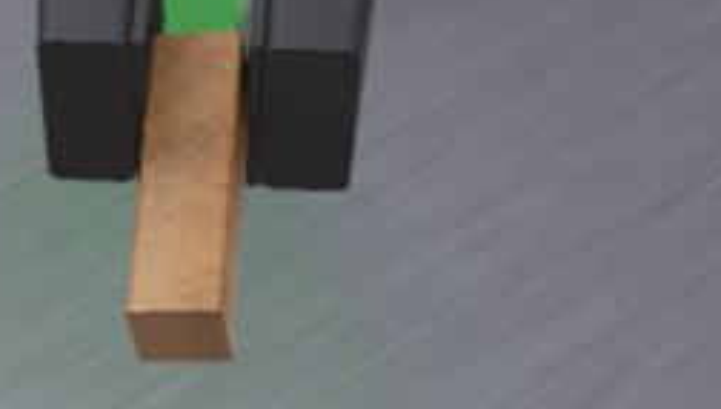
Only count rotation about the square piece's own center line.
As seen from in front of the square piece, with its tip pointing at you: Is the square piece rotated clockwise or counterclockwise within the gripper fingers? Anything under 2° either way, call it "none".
counterclockwise
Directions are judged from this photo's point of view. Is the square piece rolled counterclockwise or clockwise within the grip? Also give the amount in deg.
counterclockwise, 7°
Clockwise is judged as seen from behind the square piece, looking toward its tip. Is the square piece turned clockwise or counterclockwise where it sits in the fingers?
clockwise
